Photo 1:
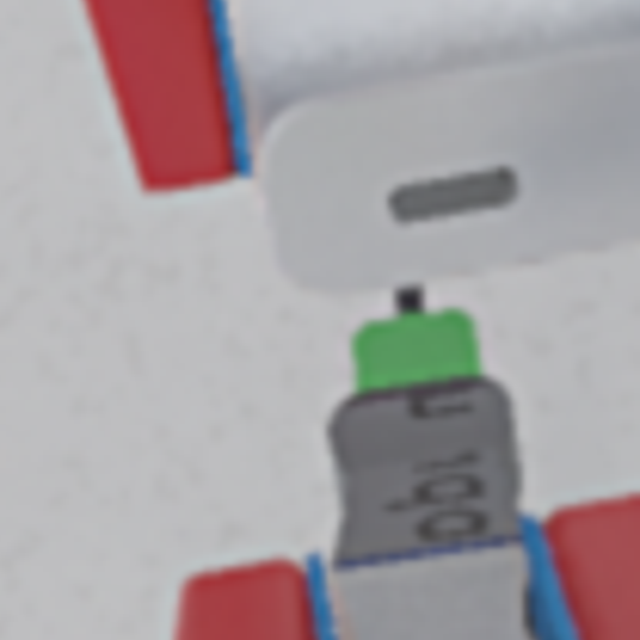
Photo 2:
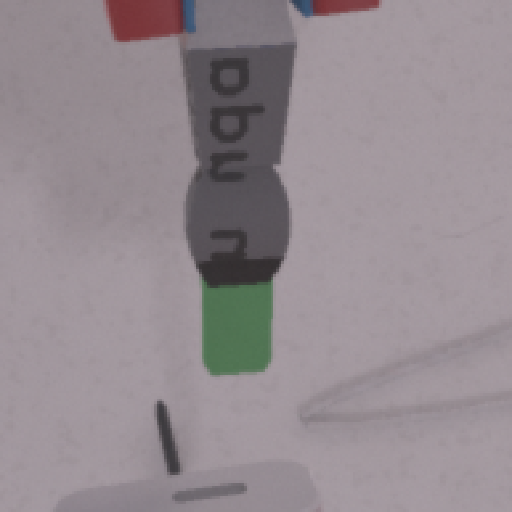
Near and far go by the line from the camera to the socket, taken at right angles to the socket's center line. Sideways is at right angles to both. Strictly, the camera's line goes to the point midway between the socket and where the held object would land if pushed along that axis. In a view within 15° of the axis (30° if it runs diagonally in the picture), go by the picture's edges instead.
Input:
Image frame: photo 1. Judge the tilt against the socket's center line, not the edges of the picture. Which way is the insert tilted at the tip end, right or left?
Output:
Right

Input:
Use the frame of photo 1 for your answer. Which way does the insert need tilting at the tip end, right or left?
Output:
Left

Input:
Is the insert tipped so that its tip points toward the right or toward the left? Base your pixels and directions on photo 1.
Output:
Its tip points toward the right.

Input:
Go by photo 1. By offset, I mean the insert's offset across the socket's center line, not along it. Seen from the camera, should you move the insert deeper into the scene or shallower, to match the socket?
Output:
Shallower

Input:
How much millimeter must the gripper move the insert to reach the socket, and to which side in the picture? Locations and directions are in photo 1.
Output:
6 mm to the right
